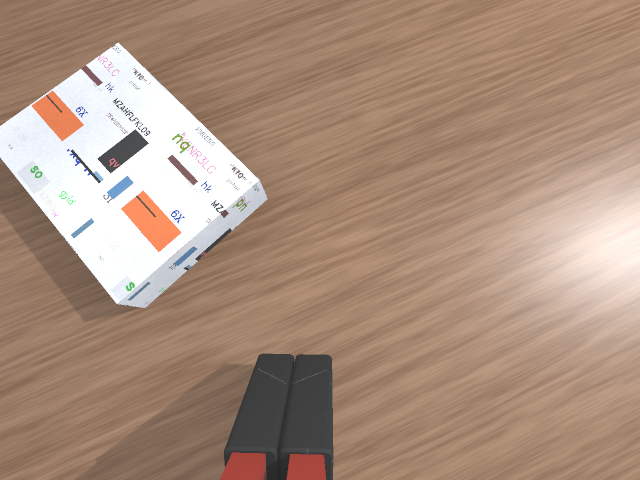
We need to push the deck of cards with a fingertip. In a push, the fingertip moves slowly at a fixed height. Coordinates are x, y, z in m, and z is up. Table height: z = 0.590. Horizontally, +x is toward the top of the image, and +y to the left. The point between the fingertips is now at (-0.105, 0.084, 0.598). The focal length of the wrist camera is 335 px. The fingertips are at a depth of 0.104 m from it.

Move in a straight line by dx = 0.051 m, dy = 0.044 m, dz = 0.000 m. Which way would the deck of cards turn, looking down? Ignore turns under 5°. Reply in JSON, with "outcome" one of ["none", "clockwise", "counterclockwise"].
{"outcome": "none"}
